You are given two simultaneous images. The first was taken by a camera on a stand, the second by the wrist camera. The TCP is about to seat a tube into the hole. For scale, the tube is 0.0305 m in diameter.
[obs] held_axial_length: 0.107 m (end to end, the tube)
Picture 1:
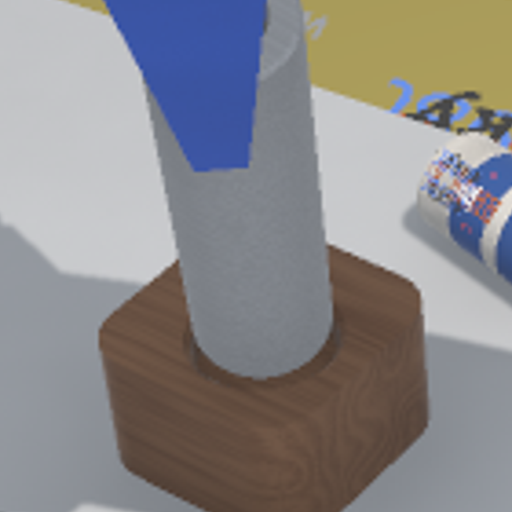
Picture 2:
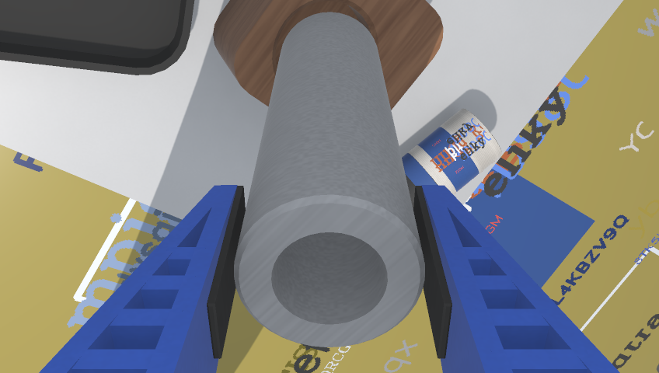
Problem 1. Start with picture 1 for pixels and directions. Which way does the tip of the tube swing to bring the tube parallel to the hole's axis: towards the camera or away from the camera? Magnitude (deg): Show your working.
If it were straight, the tube would be seen about 50° from end-on
It's seen about 30° from end-on
Its rear end leans 50 - 30 = 20° towards the camera, so its tip points away from the camera
So: towards, 20°
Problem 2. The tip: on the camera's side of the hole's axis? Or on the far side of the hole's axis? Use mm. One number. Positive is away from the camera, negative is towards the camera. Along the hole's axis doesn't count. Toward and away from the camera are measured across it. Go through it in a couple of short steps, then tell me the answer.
Picture 1: tip at (262, 315), hole at (264, 335)
Picture 2: tip at (329, 61), hole at (326, 54)
Let g be the gap along the axis, d the offset away from picture 1's camera, and s the offset to the right in picture 1
s ≈ 0.0 mm
In picture 1 it looks 4.2 mm out along the axis: 0.76 g + 0.65 d = 4.2
In picture 2 it looks 1.1 mm across the axis (down is positive): -0.72 d + 0.69 s = 1.1
Solving: g = 6.8 mm, d = -1.5 mm
So: -1.5
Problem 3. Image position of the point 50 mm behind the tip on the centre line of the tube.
(243, 190)
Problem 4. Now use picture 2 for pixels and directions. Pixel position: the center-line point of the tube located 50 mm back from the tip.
(329, 129)
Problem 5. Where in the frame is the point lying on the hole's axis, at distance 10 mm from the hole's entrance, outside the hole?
(337, 64)
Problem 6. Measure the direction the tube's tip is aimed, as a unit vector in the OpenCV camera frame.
[0.00, -0.50, 0.87]
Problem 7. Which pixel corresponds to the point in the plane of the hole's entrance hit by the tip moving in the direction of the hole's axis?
(322, 55)
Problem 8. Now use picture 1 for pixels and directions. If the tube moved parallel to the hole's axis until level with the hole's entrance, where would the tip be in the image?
(265, 339)
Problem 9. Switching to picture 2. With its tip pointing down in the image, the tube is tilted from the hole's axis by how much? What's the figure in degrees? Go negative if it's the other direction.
0
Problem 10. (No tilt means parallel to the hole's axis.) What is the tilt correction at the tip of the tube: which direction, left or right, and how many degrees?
Left, 20°
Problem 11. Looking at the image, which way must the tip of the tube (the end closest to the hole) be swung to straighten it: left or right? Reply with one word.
left
